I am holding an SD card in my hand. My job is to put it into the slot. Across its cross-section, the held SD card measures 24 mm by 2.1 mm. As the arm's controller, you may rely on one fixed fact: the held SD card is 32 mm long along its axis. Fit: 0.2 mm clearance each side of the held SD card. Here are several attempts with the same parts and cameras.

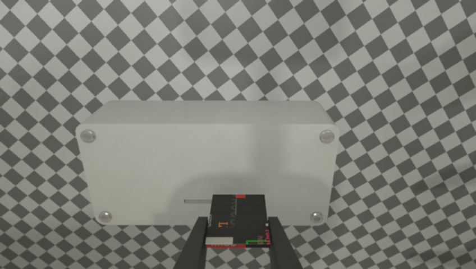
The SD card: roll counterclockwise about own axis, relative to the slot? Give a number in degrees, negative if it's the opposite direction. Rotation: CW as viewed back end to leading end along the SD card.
0.6

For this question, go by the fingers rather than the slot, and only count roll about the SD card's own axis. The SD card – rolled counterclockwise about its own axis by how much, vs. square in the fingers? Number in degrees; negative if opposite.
0.6

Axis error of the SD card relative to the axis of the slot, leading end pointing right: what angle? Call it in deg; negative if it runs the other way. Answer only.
0.5

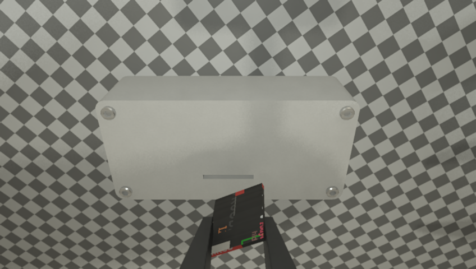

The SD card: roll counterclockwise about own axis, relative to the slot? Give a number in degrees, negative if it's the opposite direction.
26.9

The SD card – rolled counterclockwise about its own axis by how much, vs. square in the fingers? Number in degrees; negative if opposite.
26.9

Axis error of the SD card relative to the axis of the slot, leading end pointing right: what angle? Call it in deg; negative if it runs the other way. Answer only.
3.0

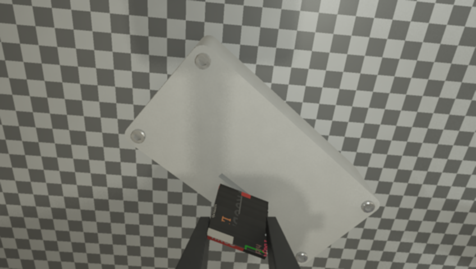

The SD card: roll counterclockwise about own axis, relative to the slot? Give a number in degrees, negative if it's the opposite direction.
20.9

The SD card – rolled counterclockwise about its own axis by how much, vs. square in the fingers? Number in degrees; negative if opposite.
-21.3

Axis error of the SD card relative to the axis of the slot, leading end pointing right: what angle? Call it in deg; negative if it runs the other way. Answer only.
6.5

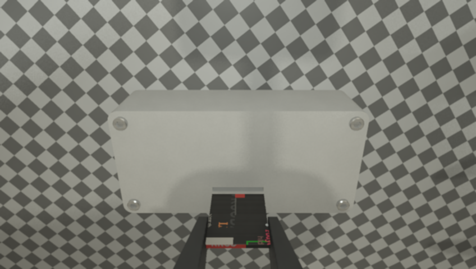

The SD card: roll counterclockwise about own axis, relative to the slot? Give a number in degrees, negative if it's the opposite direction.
0.0

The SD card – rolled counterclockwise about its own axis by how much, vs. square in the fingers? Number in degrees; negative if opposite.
0.0

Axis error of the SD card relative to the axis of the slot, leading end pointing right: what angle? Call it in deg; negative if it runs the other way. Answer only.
0.0

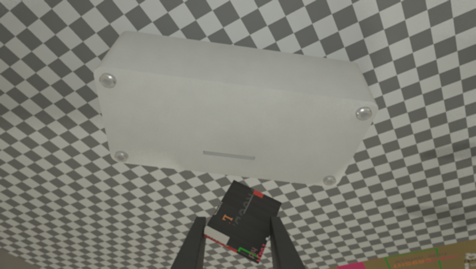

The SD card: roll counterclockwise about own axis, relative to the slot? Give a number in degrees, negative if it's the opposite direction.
-5.5

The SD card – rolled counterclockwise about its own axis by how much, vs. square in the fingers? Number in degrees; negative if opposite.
-14.6

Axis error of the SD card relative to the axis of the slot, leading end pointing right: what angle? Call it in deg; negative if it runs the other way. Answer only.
19.3

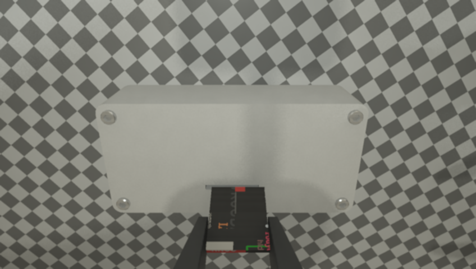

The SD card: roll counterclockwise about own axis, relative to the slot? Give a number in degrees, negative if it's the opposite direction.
0.0

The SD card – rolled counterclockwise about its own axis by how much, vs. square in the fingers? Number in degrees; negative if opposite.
0.0

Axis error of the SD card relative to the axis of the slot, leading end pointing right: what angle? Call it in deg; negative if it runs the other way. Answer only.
-0.2

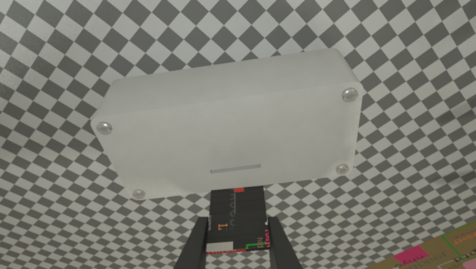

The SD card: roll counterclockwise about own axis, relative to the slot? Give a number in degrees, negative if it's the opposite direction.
-1.4

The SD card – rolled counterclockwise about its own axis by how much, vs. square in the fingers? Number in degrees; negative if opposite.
6.6

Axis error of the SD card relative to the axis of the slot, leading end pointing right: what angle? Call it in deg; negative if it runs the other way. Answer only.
1.3

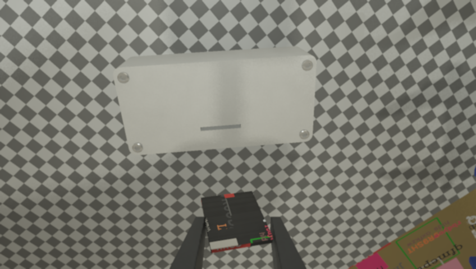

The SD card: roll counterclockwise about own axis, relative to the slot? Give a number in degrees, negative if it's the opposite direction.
-2.8

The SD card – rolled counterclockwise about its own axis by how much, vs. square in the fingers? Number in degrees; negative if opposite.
-0.1

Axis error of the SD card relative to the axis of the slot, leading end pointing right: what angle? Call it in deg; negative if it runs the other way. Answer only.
-8.0
